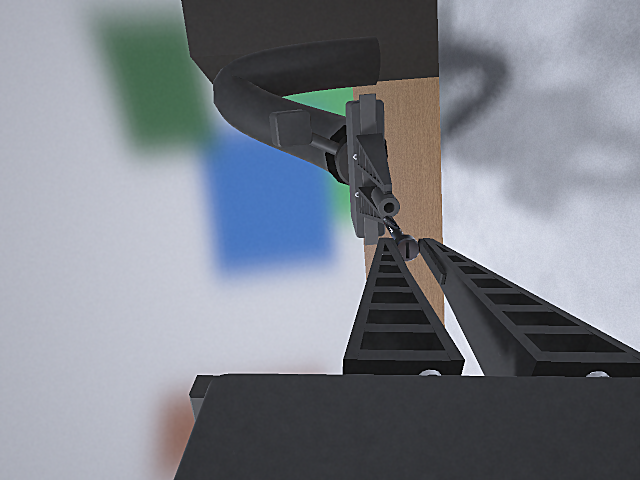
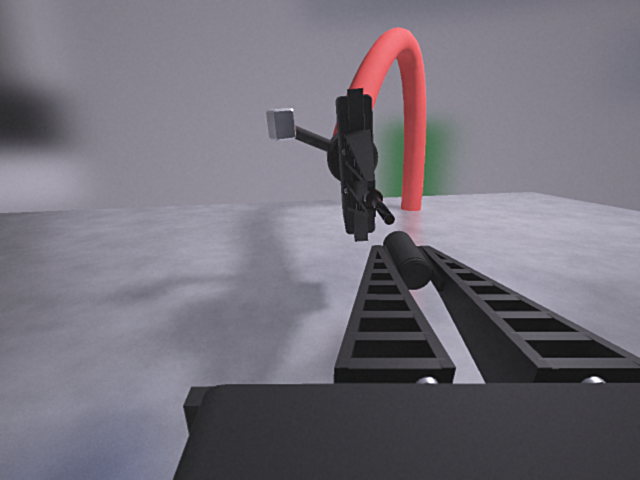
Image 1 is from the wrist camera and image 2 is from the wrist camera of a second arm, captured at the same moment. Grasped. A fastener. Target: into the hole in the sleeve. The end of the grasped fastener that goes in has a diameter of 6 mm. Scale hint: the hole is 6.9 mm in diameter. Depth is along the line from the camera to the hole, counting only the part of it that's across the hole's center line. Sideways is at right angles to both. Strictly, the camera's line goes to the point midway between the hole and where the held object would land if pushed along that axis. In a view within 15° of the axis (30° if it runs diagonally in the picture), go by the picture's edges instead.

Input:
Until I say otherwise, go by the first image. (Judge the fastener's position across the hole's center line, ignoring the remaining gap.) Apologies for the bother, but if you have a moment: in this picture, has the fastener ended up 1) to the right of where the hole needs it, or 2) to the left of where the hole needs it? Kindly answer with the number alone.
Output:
2
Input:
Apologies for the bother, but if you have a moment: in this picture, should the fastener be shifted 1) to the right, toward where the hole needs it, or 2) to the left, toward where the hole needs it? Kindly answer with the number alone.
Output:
1
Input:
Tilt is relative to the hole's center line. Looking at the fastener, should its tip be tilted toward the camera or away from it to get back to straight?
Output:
toward
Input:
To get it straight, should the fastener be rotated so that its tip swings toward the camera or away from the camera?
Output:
Toward the camera
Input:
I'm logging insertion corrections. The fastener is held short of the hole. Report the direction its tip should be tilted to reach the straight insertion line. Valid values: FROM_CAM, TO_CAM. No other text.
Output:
TO_CAM
